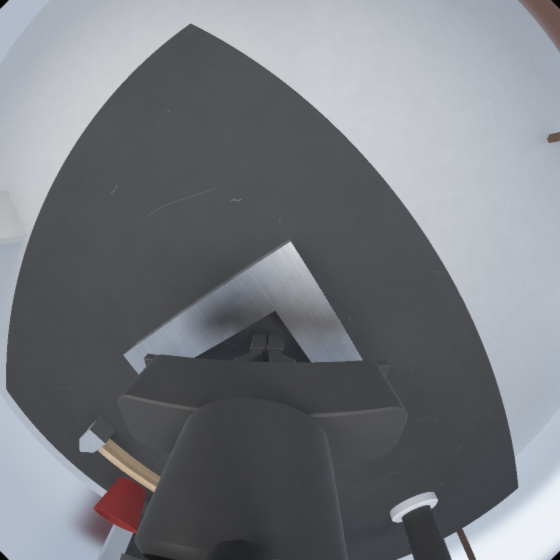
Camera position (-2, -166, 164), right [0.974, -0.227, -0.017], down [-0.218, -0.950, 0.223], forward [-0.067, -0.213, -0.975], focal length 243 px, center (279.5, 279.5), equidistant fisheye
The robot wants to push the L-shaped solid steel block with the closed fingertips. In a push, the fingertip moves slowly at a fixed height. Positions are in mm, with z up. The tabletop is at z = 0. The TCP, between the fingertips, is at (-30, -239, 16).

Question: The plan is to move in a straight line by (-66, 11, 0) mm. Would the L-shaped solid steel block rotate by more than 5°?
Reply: Yes

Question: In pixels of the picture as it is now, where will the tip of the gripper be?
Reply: (178, 343)
